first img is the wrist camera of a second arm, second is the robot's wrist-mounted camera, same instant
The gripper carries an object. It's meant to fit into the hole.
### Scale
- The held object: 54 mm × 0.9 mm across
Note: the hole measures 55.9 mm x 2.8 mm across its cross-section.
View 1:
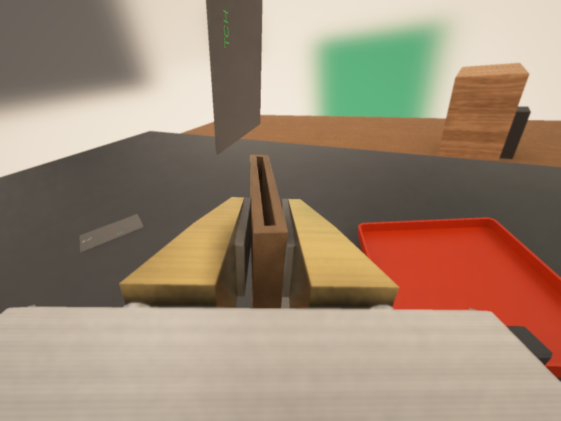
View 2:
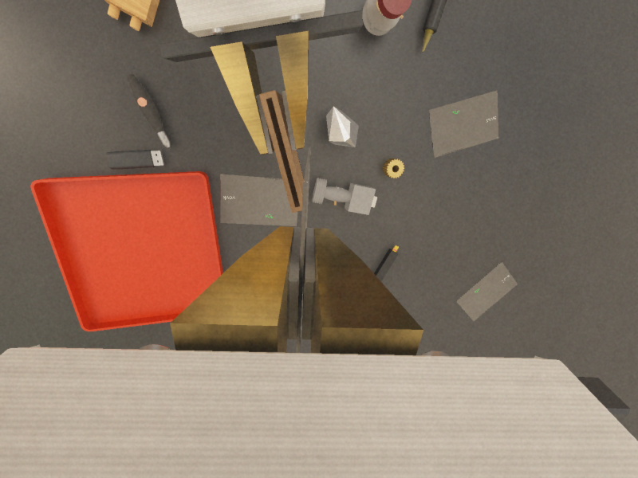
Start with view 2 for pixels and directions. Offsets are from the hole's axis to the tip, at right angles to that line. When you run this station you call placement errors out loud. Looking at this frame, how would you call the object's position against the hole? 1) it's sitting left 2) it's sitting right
2

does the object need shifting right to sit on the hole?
no

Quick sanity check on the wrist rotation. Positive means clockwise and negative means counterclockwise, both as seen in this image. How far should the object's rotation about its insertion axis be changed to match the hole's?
-16.4°

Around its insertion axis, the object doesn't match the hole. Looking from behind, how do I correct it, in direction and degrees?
Counter-clockwise by 16.4°

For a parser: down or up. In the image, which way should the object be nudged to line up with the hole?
up

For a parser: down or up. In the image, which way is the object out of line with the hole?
down

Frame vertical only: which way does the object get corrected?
Toward the top
